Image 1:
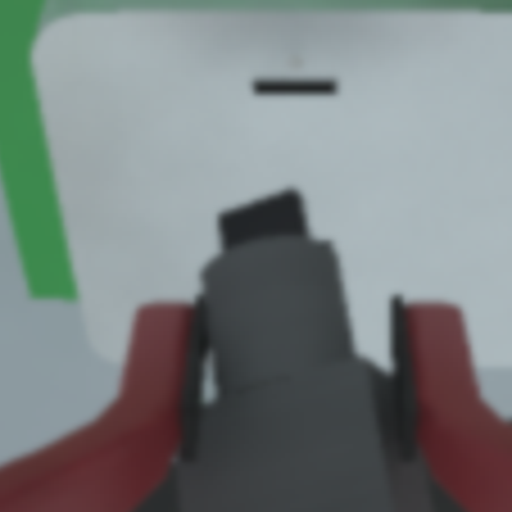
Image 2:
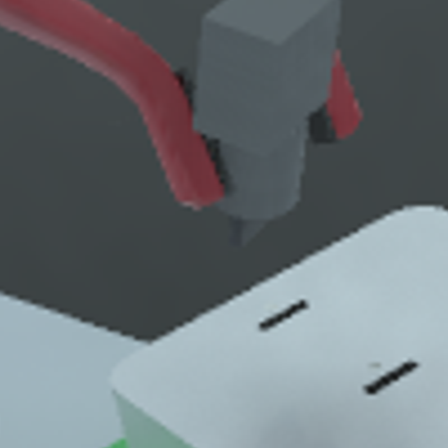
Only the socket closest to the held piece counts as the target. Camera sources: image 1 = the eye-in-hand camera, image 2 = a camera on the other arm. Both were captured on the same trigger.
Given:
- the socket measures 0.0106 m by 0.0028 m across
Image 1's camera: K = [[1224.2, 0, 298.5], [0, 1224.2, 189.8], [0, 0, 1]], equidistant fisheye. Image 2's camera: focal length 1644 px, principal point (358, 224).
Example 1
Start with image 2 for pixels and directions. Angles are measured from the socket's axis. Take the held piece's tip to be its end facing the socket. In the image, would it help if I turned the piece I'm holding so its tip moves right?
Yes

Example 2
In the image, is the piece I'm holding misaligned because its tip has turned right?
No

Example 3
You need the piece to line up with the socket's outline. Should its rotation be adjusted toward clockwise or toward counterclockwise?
It should be adjusted toward clockwise.

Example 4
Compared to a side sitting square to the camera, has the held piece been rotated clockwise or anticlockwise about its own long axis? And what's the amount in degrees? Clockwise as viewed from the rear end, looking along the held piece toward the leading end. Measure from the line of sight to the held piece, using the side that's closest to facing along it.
Unclear from this view: somewhere between 43.0° clockwise and 9.0° clockwise. I'd look again from closer, or from another side.

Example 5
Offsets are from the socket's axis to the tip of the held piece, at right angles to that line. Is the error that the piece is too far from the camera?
No

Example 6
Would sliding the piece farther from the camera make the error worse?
No

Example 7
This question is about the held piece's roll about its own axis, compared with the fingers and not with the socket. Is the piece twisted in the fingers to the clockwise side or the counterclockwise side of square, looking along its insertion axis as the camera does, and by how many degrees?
the counterclockwise side, 24.3 degrees

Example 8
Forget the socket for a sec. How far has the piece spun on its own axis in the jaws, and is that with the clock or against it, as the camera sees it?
24.3 degrees against the clock

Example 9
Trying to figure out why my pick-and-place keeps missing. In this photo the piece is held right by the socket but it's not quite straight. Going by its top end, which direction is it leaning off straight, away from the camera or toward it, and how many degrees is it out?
Toward the camera, 8.6°

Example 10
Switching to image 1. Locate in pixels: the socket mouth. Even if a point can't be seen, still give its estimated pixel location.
(295, 87)

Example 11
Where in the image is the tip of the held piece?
(259, 204)

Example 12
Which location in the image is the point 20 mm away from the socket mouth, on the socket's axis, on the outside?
(295, 204)

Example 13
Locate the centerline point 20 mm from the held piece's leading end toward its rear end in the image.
(285, 368)

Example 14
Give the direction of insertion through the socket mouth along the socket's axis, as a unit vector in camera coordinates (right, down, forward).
[0.00, -0.72, 0.70]

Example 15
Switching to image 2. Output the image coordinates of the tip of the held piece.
(247, 232)

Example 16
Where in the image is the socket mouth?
(283, 315)

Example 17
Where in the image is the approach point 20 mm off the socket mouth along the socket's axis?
(263, 217)

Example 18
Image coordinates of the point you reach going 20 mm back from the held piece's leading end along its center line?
(259, 132)

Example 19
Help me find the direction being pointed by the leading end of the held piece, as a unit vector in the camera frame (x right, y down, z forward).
[-0.13, 0.81, 0.58]

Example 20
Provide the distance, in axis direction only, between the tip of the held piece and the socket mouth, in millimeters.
19.2

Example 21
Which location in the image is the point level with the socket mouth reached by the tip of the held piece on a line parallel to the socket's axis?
(267, 327)

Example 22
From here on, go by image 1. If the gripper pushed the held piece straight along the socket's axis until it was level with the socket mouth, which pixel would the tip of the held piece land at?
(263, 92)
